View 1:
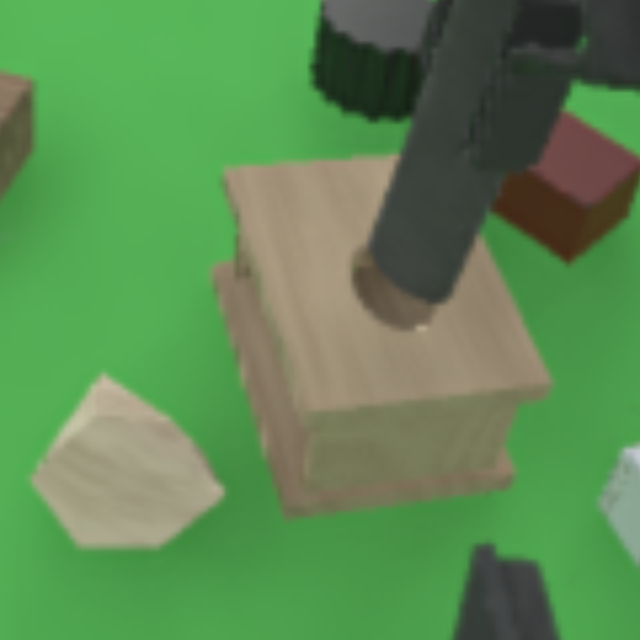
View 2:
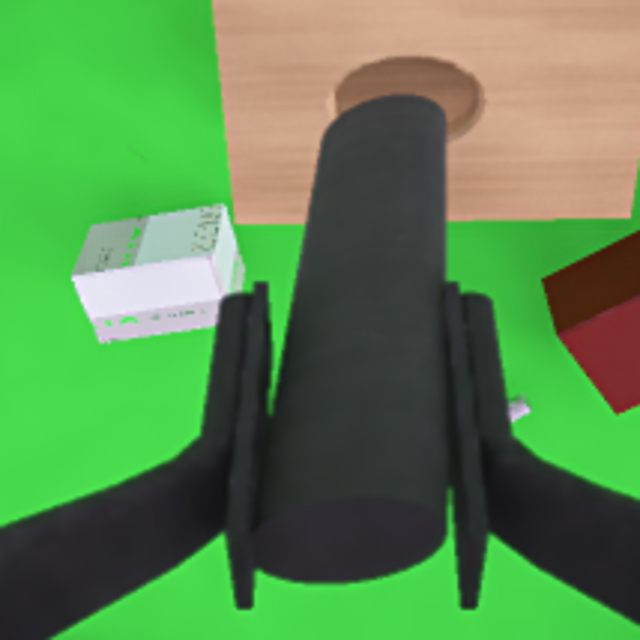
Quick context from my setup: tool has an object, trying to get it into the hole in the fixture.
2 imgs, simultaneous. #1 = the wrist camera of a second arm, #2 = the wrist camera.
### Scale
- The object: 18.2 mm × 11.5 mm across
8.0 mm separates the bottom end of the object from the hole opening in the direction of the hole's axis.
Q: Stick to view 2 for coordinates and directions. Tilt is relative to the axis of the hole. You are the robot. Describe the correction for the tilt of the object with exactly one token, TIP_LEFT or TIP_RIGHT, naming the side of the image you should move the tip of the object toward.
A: TIP_LEFT

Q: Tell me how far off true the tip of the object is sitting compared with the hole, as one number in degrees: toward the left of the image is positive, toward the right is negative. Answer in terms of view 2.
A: -5°

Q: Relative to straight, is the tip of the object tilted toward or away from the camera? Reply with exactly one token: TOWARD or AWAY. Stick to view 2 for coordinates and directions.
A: TOWARD

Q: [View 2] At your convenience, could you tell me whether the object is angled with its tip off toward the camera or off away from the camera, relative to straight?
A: Toward

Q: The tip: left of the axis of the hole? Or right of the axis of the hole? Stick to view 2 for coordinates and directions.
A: left

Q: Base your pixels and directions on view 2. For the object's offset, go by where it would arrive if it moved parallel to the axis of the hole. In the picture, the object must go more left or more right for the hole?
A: More right

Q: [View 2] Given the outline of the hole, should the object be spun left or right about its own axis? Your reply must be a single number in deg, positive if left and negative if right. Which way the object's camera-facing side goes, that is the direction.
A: -26

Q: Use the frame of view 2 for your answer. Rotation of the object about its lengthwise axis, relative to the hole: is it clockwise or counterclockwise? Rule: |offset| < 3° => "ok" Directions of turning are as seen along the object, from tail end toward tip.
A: counterclockwise

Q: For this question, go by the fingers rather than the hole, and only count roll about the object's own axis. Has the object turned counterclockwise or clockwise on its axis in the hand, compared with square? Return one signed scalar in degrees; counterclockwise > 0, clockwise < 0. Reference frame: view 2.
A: 27
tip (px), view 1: (410, 265)
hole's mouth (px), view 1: (394, 284)
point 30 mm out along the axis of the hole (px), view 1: (426, 151)
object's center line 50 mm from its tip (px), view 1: (501, 36)
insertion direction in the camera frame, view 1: [-0.05, 0.68, 0.74]
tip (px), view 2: (382, 134)
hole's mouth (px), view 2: (406, 104)
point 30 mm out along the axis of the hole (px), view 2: (418, 227)
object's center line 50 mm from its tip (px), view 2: (354, 437)
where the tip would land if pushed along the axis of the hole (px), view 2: (381, 106)
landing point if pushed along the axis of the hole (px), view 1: (401, 299)

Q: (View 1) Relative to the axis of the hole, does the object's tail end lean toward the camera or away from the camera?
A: toward

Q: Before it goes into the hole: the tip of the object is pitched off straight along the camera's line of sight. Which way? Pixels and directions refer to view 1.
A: Away from the lens
